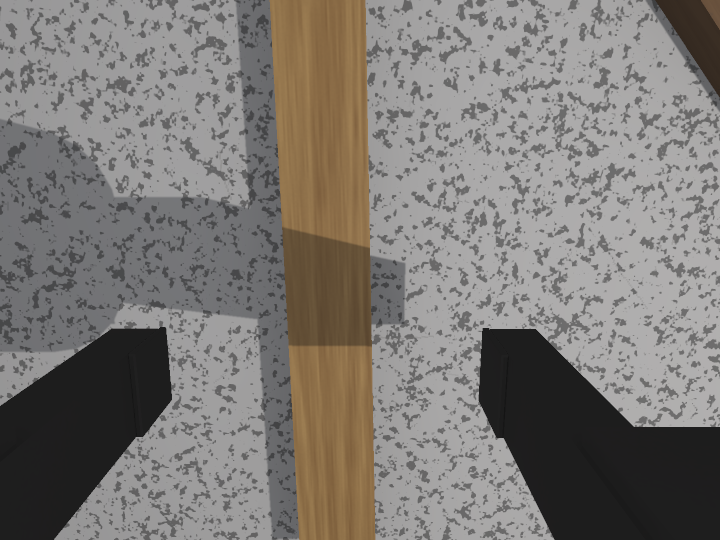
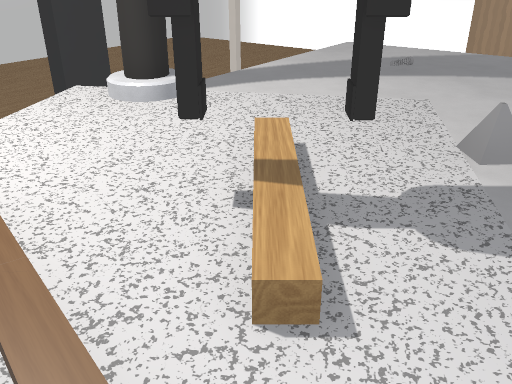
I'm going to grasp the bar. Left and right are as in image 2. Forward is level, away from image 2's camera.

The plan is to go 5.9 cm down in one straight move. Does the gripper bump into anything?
Yes
